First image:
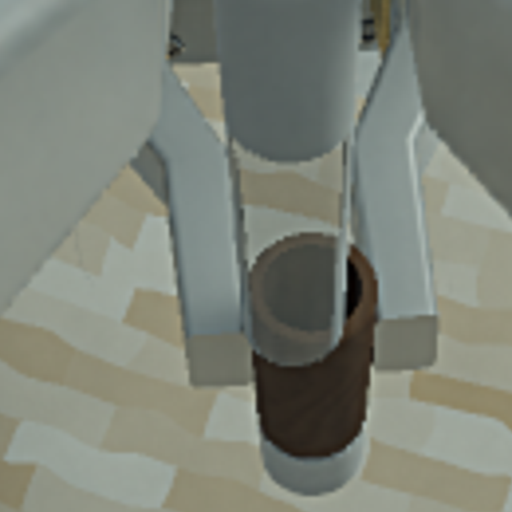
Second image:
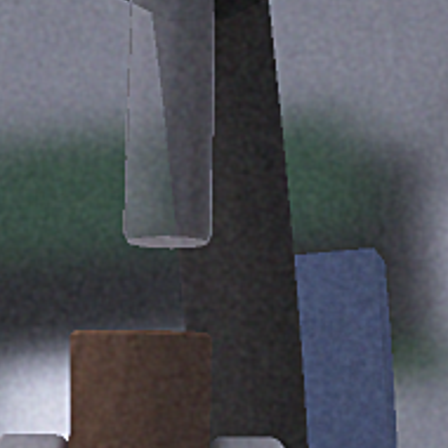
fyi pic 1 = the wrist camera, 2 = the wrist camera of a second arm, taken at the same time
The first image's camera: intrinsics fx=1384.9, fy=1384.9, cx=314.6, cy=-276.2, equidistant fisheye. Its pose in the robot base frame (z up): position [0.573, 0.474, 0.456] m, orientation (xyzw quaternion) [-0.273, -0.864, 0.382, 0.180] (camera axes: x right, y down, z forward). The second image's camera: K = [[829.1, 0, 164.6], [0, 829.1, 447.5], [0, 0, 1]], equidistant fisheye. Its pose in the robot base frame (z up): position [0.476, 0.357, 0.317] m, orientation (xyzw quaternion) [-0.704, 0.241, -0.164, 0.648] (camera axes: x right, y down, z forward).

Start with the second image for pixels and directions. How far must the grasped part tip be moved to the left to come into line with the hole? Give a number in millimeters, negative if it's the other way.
+2.6
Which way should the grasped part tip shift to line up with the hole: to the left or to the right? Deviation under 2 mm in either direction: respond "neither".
Left
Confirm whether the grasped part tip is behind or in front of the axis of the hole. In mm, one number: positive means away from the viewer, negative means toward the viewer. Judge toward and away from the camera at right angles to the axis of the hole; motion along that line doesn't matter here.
+9.2
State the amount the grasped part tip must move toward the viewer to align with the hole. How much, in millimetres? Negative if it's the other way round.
+9.2
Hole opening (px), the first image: (312, 287)
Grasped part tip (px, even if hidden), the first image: (293, 325)
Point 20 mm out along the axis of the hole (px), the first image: (312, 197)
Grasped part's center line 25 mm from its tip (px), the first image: (291, 205)
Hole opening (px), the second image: (141, 332)
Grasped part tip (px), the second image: (167, 242)
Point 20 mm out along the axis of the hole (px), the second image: (145, 138)
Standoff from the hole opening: 10.4 mm
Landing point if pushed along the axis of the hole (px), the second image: (165, 334)
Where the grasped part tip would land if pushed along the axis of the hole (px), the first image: (294, 365)
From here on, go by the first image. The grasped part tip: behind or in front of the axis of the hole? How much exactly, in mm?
9.4 mm in front
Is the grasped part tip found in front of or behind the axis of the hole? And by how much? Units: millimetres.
9.4 mm in front
